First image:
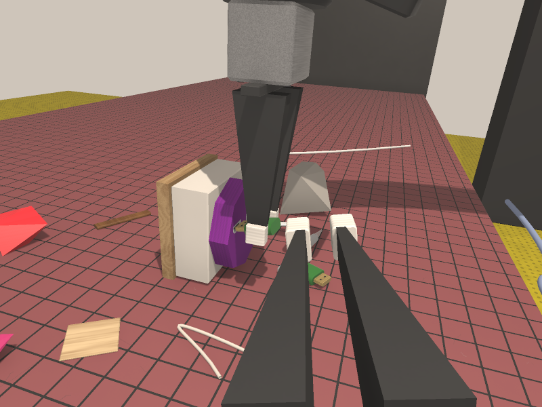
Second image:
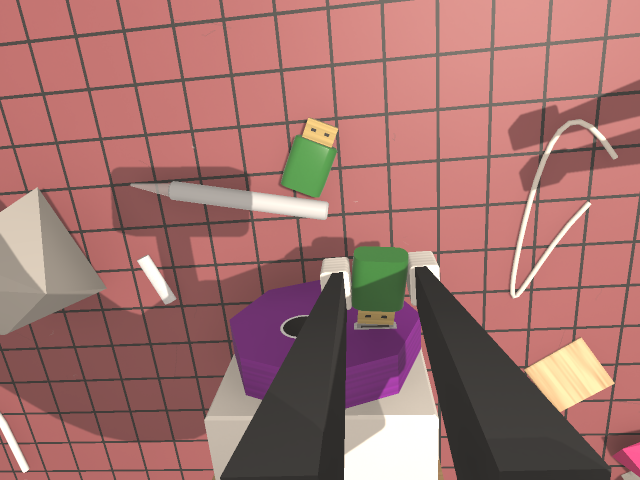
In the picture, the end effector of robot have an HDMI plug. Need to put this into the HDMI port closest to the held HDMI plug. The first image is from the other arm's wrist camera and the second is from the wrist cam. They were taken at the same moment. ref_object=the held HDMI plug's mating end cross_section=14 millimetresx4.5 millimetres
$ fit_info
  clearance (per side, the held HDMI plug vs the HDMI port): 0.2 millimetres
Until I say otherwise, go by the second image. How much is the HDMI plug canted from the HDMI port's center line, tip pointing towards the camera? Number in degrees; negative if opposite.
-15
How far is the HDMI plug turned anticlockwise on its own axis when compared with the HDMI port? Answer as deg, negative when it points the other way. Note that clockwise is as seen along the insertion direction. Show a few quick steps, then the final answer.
Across its tip, its midline runs from [357, 319] to [393, 321]
Matched to the HDMI port, that would run from [357, 319] to [393, 321]
So it's rolled about 0°
Answer: 0
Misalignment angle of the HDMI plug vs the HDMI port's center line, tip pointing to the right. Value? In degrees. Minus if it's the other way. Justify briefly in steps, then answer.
Tip at [375, 320]
30 mm back along its center line: [380, 259]
If it were straight, that would be at [372, 249]
The difference has a component of 7.5 px to the right
At about 2.75 px/mm, that's 7.5 / 2.75 = 2.7 mm
Its tail end leans asin(2.7 / 30) = 5° that way, so its tip points to the left
Answer: -5
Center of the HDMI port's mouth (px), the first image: [237, 226]
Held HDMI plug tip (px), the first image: [239, 226]
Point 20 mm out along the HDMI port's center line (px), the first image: [260, 231]
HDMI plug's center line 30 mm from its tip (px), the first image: [272, 226]
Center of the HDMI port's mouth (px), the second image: [374, 324]
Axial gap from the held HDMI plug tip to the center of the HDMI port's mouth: 2.1 mm
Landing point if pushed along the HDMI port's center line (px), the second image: [375, 325]
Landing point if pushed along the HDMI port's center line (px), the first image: [237, 226]
